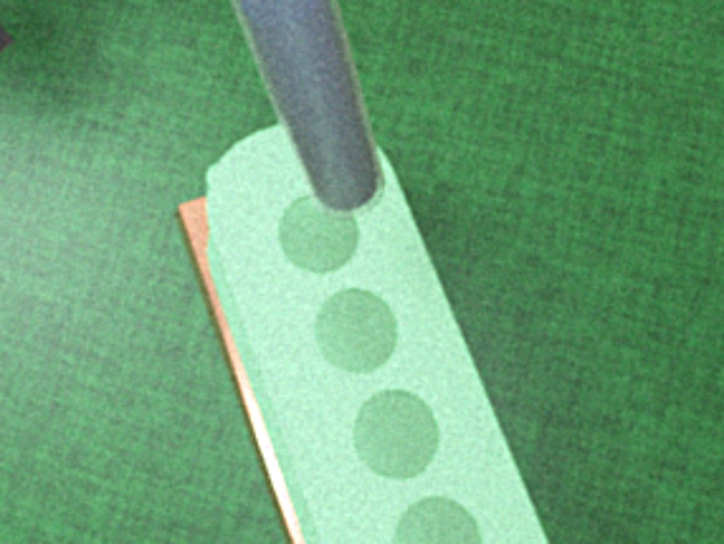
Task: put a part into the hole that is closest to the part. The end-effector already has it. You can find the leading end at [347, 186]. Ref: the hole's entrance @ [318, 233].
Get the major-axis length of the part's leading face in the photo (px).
70 px

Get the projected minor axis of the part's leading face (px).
61 px

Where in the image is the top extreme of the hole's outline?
[317, 194]

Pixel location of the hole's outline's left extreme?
[278, 233]

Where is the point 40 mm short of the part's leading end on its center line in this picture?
[302, 51]

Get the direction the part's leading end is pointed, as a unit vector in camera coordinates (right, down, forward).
[0.24, 0.55, 0.80]

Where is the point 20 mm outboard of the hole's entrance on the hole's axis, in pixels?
[329, 209]

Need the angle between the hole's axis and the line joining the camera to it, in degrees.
14°

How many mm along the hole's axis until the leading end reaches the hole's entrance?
Hard to tell when looking along the axis: probably 18 to 40 mm. A side view would help.

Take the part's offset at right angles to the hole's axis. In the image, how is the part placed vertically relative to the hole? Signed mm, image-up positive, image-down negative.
+1 mm

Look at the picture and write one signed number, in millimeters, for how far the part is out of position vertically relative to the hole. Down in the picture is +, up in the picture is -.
-1 mm

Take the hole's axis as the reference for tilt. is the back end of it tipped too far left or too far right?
left

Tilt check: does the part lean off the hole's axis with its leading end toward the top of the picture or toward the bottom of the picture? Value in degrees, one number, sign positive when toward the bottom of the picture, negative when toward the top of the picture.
+14

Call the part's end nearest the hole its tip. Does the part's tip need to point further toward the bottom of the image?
No
